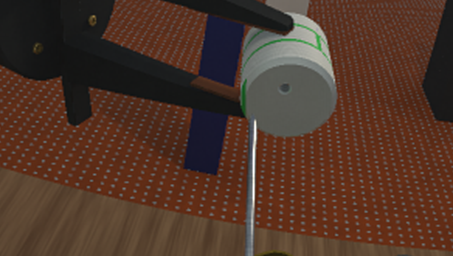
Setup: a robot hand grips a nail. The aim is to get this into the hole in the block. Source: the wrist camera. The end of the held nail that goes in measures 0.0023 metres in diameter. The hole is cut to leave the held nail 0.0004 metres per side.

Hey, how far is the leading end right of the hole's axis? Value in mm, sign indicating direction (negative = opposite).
-9.7
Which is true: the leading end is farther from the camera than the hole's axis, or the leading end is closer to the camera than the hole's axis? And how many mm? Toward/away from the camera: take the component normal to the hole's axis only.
0.0 mm
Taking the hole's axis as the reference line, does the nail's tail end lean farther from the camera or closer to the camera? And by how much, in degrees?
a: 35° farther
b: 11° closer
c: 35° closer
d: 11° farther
d
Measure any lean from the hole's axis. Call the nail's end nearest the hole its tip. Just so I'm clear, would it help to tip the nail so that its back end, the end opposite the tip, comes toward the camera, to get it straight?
Yes
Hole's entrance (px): (284,88)
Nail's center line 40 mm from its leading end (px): (250,228)
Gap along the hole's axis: 13.4 mm
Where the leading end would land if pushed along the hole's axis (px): (253,89)
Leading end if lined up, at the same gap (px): (286,113)
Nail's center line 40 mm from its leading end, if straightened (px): (250,208)
